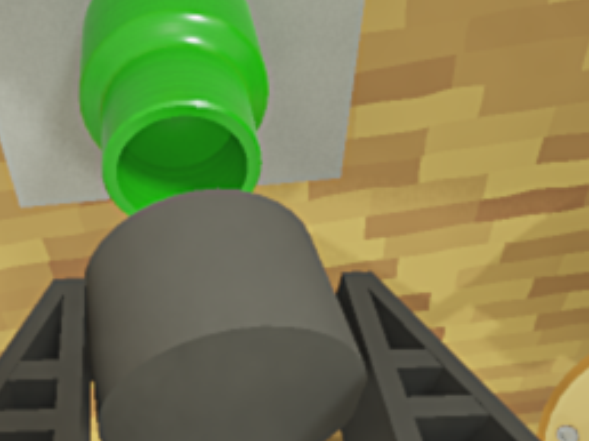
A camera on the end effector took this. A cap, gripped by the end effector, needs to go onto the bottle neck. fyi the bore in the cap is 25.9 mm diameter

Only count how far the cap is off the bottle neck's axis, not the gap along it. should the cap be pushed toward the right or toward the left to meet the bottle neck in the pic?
toward the left

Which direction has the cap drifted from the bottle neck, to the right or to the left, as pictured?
It has drifted to the right.

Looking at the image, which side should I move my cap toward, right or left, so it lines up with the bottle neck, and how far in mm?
Left, 0.8 mm

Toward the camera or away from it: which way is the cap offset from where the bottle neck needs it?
Toward

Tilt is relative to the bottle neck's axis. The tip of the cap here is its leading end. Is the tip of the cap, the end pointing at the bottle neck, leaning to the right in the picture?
No
